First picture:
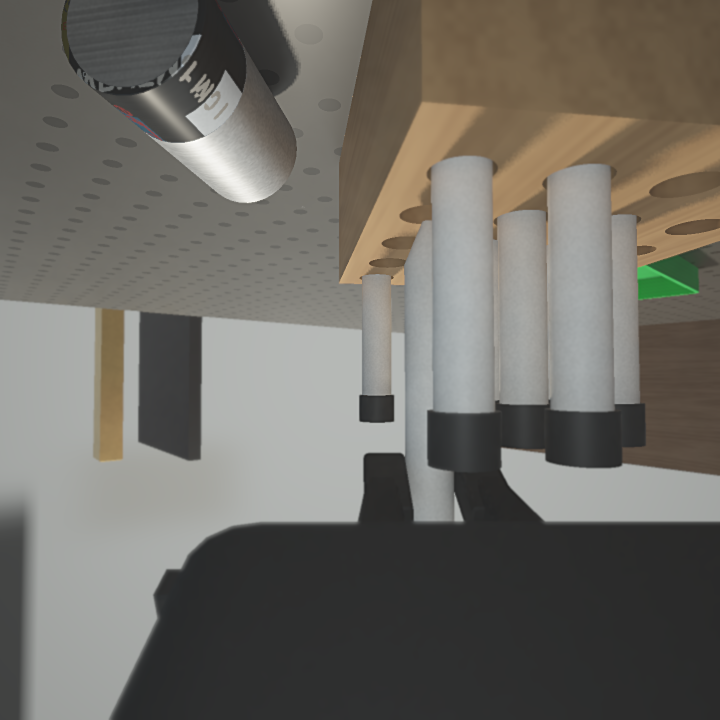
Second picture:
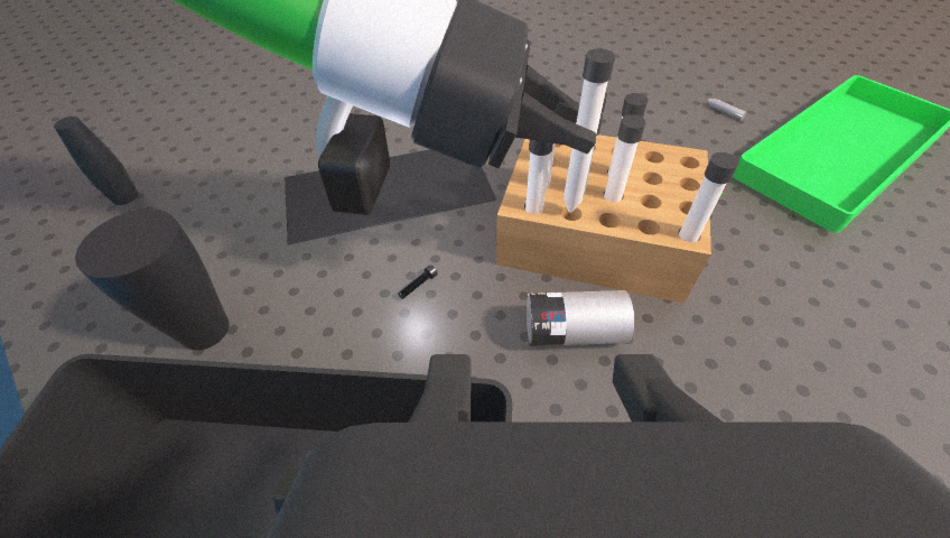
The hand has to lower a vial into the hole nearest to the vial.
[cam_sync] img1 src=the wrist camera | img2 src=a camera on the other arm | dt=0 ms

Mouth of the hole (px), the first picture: [427, 215]
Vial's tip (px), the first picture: [427, 222]
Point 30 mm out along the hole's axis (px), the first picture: [427, 336]
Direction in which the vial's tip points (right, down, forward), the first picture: [0.00, -1.00, 0.02]
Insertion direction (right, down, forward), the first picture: [0.00, -1.00, 0.03]
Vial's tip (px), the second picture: [570, 210]
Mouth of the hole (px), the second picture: [571, 213]
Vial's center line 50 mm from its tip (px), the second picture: [582, 146]
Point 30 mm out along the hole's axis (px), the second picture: [578, 177]
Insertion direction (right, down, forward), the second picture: [0.02, 0.63, 0.77]
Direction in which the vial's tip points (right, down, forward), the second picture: [0.01, 0.63, 0.77]
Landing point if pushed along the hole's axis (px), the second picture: [569, 213]
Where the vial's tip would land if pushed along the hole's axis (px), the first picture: [427, 213]
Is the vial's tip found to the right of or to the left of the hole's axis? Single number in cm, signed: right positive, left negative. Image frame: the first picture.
0.02
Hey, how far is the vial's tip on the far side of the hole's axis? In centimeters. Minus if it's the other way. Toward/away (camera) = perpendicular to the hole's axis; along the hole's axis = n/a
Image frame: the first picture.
-0.10
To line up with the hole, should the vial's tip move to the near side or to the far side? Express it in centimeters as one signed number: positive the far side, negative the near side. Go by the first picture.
0.10
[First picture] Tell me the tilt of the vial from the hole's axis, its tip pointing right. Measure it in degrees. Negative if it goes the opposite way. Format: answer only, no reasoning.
0.0
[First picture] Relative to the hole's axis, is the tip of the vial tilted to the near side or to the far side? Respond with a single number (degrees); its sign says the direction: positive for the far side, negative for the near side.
-0.4
